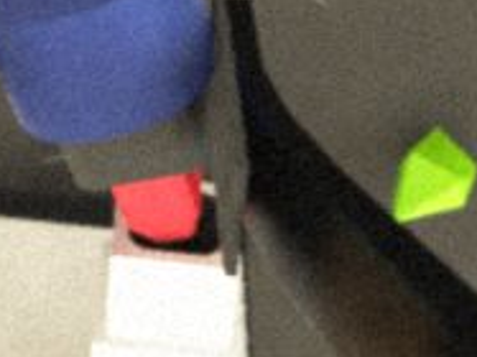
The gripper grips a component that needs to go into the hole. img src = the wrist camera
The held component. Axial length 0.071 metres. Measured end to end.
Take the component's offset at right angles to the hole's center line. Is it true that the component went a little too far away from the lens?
No

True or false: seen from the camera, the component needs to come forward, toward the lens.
False

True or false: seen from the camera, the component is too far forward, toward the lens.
True

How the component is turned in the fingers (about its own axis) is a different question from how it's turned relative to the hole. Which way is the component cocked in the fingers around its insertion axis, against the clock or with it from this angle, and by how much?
With the clock, 5°

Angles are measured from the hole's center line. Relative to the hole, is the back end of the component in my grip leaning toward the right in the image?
No

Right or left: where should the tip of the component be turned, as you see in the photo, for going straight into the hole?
left

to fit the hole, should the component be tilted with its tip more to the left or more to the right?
left
